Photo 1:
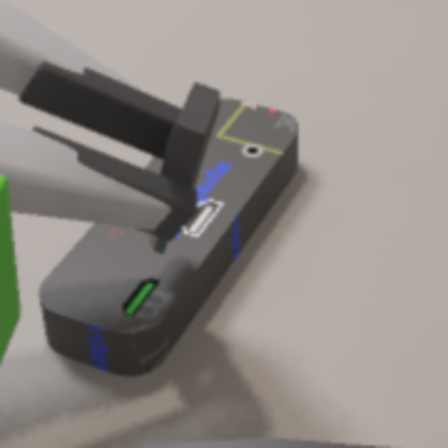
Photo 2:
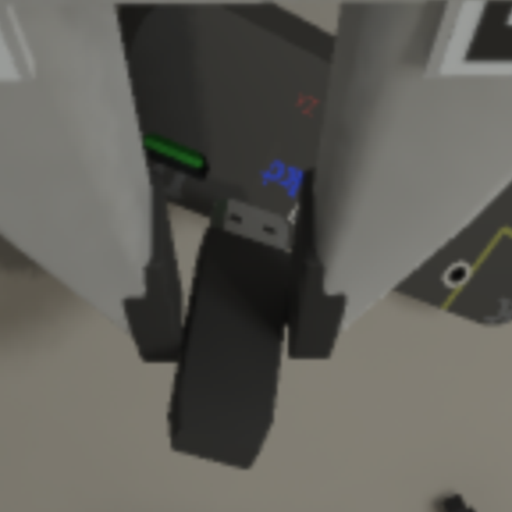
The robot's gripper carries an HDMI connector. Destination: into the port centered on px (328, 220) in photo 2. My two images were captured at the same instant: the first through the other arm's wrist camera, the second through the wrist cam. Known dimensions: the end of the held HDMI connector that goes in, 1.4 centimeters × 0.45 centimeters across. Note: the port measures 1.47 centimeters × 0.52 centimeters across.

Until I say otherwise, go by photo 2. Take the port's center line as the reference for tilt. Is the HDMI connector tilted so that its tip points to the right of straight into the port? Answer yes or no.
yes
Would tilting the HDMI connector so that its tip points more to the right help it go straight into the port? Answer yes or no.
no
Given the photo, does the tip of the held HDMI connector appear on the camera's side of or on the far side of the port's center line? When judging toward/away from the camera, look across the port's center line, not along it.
camera's side
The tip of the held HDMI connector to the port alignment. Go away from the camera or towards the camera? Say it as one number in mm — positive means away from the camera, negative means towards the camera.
15
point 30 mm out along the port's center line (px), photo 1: (197, 126)
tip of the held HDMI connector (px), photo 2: (251, 215)
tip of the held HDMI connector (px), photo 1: (163, 230)
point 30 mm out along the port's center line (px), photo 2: (366, 316)
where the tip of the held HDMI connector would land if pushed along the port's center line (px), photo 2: (241, 183)
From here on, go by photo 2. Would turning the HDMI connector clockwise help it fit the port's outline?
Yes.
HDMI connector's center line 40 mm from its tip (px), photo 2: (223, 398)
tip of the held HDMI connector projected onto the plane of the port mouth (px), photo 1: (165, 261)
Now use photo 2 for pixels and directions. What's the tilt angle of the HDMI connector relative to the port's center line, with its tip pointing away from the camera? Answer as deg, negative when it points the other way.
-6
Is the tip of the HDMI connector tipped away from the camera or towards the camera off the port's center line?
towards
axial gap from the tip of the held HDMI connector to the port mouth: 11 mm
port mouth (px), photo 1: (200, 217)
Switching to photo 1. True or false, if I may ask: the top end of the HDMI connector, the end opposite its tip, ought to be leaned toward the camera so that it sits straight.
False
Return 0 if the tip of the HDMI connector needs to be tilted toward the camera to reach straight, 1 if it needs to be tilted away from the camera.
0
